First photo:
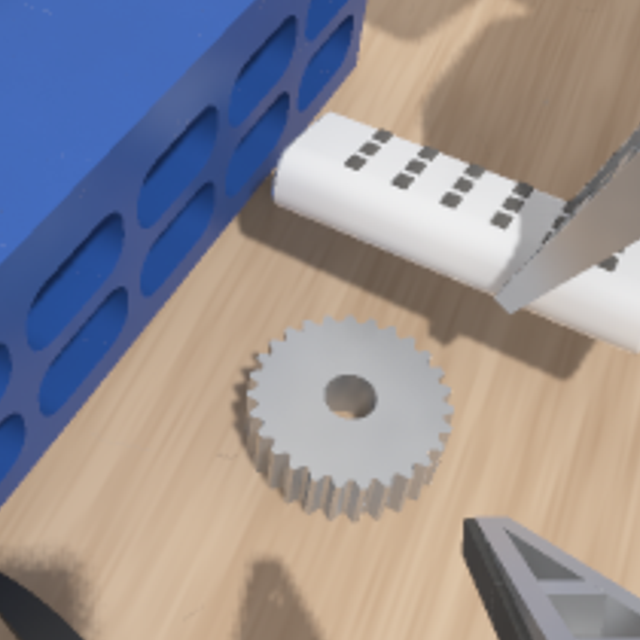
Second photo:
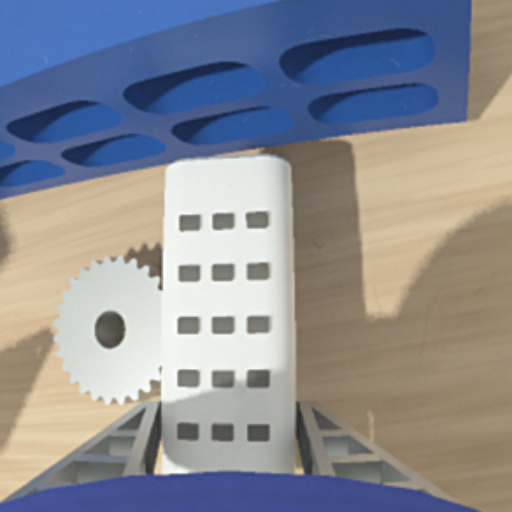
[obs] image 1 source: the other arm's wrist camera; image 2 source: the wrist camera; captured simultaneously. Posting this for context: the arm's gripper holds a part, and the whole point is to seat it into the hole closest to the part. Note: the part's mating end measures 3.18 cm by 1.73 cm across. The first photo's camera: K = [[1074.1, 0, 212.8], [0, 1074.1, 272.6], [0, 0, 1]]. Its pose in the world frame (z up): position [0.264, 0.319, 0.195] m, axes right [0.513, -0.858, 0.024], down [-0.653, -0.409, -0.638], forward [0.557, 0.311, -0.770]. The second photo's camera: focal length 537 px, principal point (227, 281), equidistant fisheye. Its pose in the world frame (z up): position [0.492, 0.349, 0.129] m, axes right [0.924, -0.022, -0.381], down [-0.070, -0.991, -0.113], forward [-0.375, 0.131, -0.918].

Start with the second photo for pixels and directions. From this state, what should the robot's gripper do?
Turn the part 14 degrees anticlockwise, as seen from its tail end. Move the part 1.0 mm to the right and 2.0 mm away from the viewer. Then slide it straight in.
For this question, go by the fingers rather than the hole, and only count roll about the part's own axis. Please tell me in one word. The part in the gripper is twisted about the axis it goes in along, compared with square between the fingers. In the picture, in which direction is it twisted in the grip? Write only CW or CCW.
CCW
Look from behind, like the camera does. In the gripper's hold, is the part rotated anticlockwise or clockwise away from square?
It's rotated anticlockwise by 9 degrees.
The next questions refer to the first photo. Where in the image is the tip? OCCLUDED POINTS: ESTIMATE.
(300, 155)
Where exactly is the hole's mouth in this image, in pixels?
(258, 144)
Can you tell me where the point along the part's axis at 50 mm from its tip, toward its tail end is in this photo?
(489, 231)
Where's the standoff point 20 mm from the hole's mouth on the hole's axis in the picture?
(328, 173)
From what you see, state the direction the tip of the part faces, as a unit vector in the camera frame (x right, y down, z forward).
[-0.85, -0.39, 0.34]
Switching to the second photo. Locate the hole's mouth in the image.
(231, 127)
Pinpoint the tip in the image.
(228, 166)
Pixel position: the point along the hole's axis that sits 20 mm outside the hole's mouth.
(233, 198)
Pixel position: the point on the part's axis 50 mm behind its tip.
(228, 365)
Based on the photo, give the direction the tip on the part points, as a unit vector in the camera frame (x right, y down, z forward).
[0.00, -0.99, 0.16]
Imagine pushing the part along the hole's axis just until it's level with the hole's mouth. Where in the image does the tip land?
(227, 124)
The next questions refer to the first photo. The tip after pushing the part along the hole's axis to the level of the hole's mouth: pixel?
(258, 137)
